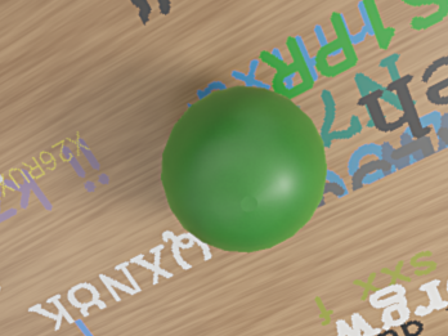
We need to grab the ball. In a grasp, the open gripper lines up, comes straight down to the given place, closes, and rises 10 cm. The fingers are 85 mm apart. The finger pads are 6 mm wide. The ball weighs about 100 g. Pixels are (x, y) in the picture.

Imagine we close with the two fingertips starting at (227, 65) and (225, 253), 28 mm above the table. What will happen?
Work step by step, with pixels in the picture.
Way in: clear.
The fingers overlap it by 41 mm from their tips.
Width at the pads: 67 mm
Once gripped, the pads press on it about 10° from head-on.
Weight: about 100 g
Center of mass: (243, 171), 7 mm horizontally from the middle of where it's gripped
The pads can hold that.
Answer: It's held firmly, and lifts cleanly.
